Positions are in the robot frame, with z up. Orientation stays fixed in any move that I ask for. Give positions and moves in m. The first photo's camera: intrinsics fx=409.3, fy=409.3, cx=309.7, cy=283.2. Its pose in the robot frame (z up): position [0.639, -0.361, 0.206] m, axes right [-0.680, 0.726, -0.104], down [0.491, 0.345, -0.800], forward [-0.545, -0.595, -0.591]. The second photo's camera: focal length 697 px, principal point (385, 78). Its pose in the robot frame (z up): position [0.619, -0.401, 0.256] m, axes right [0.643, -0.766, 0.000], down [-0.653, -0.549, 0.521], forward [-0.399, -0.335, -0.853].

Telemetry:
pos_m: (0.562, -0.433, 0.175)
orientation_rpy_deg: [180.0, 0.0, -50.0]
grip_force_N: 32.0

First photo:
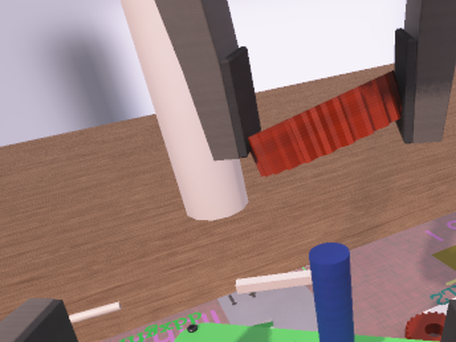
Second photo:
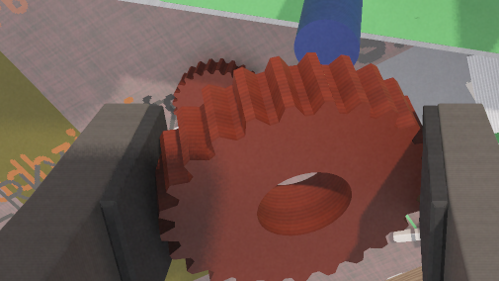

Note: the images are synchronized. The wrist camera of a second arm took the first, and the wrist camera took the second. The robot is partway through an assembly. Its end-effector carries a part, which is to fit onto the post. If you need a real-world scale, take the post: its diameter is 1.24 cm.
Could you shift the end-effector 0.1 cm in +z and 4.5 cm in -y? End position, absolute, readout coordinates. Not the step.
(0.562, -0.478, 0.176)
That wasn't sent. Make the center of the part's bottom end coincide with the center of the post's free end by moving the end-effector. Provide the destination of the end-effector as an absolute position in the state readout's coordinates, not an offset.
(0.564, -0.435, 0.142)
